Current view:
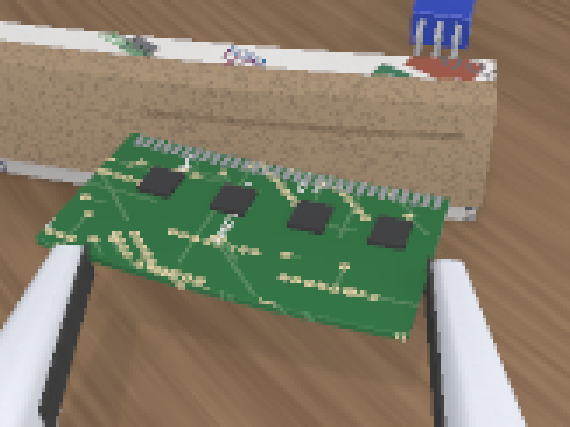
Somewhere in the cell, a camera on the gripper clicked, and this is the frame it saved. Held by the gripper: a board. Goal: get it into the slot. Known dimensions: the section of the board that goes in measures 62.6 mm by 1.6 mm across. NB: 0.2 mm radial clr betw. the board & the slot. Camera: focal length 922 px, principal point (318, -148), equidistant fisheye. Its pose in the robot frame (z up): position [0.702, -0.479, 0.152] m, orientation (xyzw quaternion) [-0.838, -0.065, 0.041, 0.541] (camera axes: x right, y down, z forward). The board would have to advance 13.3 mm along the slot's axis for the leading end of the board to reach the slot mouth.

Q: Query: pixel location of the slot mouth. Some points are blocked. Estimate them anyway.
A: (302, 127)
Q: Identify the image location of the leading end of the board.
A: (284, 169)
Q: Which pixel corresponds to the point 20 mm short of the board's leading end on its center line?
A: (246, 231)
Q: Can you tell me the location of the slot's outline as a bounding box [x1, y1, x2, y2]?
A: [151, 109, 458, 140]
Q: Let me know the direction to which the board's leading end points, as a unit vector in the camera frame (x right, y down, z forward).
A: [0.28, -0.24, 0.93]
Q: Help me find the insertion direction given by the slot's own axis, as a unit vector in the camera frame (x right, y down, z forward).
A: [0.11, -0.41, 0.91]
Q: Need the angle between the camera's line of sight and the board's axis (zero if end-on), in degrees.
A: 39
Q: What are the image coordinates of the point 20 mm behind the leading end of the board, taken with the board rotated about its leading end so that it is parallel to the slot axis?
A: (267, 248)
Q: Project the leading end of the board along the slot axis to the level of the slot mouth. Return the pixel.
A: (293, 123)
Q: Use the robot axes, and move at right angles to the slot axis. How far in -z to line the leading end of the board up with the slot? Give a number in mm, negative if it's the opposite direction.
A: 1
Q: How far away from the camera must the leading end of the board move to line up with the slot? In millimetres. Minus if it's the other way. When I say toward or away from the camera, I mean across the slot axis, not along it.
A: 1
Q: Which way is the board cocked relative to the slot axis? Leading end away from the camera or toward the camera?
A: Away
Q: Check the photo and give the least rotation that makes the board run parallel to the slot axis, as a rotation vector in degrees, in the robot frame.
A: [9, 0, 10]
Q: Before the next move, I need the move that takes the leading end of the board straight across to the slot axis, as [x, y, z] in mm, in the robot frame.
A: [1.7, 0.1, -0.8]
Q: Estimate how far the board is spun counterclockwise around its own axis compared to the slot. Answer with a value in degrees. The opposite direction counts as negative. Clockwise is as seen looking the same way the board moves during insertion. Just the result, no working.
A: 0
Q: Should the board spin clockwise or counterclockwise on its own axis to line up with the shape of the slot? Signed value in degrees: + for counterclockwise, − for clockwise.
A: 0
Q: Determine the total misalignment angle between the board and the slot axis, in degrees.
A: 14
